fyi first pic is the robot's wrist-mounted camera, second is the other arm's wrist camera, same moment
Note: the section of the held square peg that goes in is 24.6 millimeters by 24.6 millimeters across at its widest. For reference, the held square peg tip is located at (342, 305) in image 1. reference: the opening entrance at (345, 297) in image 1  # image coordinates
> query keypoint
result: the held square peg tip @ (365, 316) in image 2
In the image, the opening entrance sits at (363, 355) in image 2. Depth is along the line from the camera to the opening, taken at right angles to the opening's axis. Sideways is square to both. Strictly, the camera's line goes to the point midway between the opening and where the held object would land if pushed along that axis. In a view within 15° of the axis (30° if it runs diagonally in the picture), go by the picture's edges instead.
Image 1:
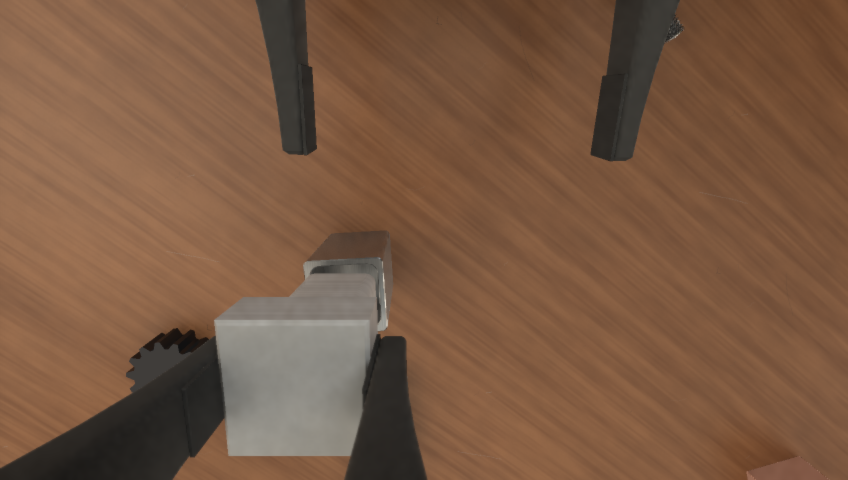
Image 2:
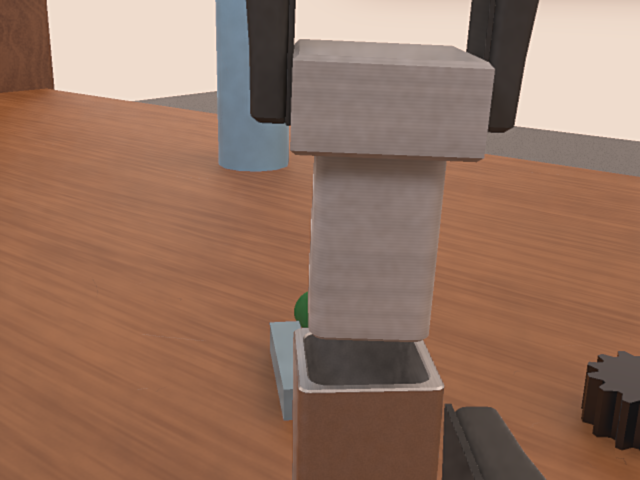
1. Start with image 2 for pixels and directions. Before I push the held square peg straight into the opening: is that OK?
No. Turn the held square peg 2.9° counterclockwise, as seen from its tail end. Then slide it straight in.
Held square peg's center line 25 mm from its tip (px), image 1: (326, 335)
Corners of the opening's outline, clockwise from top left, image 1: (309, 267), (376, 263), (381, 325), (316, 329)
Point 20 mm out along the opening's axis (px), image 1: (336, 318)
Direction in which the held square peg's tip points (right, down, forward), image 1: [0.00, -0.20, 0.98]
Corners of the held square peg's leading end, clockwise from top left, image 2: (311, 293), (410, 296), (425, 342), (312, 339)
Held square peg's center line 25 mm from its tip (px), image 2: (373, 205)
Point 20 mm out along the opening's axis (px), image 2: (367, 270)
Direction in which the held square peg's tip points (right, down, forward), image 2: [-0.05, 0.94, 0.33]
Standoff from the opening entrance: 9.4 mm
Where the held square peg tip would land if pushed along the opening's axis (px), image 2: (363, 355)
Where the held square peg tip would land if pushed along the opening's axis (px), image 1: (346, 296)
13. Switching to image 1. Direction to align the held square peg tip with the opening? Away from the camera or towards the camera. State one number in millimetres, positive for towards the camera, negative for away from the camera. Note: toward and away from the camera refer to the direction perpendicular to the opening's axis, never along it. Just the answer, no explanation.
-0.2
